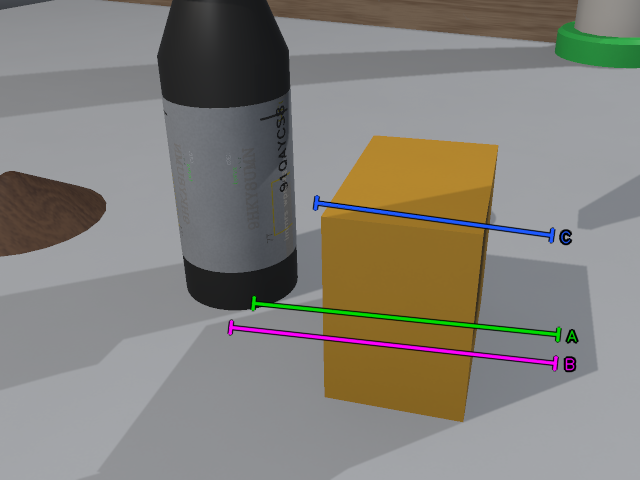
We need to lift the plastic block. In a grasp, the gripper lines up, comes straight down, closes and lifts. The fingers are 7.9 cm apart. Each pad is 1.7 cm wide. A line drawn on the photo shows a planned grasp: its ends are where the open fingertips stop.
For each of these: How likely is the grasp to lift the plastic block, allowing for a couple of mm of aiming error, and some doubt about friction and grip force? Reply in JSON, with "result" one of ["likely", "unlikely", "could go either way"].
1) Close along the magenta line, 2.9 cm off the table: {"result": "unlikely"}
